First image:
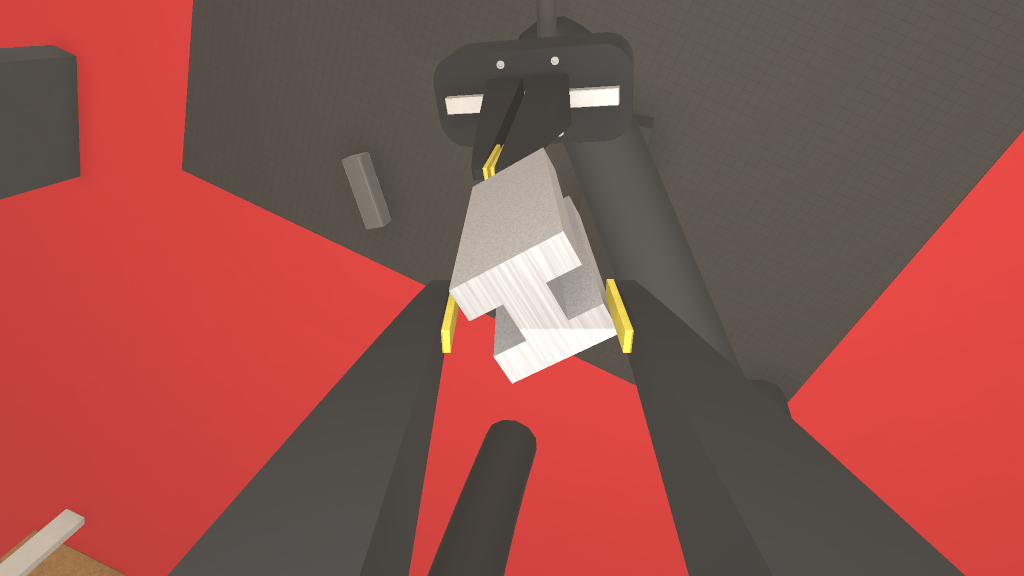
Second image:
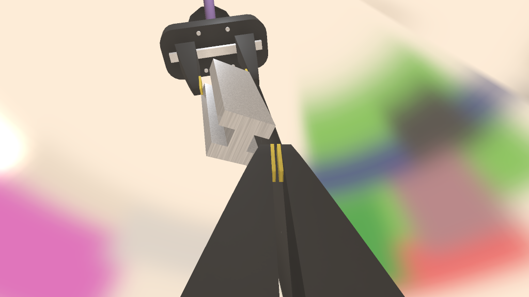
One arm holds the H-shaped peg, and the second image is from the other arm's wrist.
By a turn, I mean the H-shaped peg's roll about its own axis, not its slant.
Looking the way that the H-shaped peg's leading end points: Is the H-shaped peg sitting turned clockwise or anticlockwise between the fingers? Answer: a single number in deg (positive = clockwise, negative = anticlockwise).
-29
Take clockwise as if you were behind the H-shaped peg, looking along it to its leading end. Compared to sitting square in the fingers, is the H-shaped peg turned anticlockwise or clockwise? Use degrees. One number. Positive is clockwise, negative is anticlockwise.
-29
